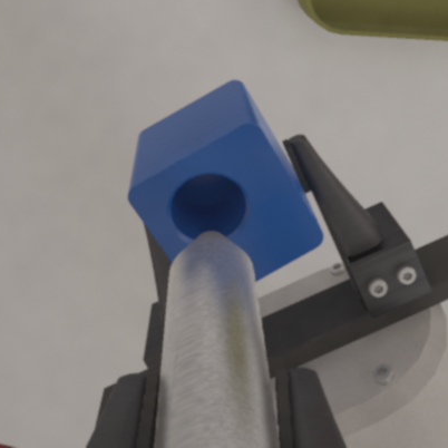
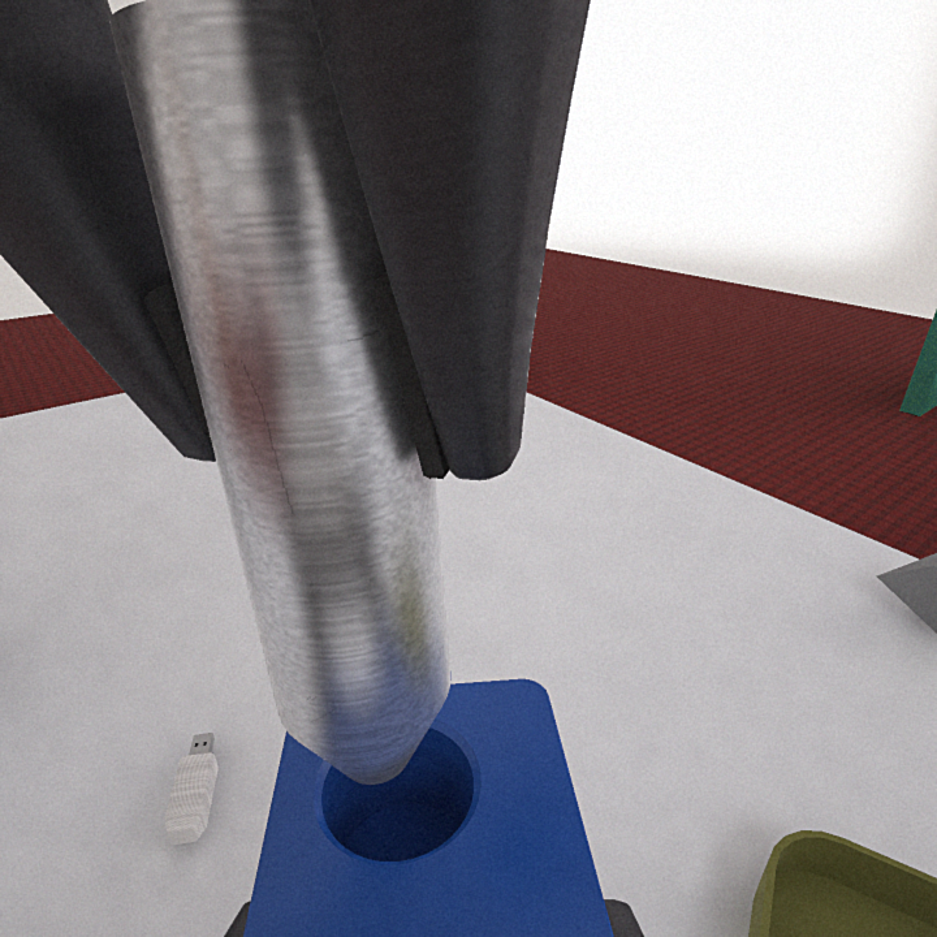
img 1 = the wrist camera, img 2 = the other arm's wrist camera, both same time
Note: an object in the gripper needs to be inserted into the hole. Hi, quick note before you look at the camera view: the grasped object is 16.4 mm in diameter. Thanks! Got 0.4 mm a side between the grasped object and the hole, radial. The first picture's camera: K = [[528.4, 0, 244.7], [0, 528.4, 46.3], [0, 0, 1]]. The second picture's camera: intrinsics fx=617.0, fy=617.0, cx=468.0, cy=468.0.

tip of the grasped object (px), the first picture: (210, 245)
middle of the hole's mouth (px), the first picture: (208, 210)
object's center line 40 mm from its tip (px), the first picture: (216, 423)
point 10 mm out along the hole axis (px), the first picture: (211, 236)
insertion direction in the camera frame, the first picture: [-0.12, -0.24, 0.96]
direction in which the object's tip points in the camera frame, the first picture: [-0.08, -0.25, 0.97]
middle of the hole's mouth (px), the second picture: (398, 780)
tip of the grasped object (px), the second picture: (376, 754)
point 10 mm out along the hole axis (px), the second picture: (392, 716)
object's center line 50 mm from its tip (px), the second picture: (295, 233)
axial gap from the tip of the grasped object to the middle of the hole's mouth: 8 mm
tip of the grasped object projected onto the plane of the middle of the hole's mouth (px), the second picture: (381, 806)
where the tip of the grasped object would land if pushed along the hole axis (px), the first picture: (208, 223)
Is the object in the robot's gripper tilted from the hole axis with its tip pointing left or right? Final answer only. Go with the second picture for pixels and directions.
right
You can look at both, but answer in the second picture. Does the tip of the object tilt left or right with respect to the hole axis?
right
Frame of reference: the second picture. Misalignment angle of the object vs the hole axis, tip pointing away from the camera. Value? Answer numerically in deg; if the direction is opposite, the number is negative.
-1
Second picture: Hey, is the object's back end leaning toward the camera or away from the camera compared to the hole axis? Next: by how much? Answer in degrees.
away, 1 deg
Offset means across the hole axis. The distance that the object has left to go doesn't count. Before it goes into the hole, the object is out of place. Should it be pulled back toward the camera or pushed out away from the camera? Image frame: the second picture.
Pushed out
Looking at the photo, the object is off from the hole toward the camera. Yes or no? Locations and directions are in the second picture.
Yes
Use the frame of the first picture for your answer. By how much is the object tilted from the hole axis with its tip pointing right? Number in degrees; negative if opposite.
2
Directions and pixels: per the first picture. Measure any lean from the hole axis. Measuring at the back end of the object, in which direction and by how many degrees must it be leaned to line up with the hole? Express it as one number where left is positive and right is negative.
-2°
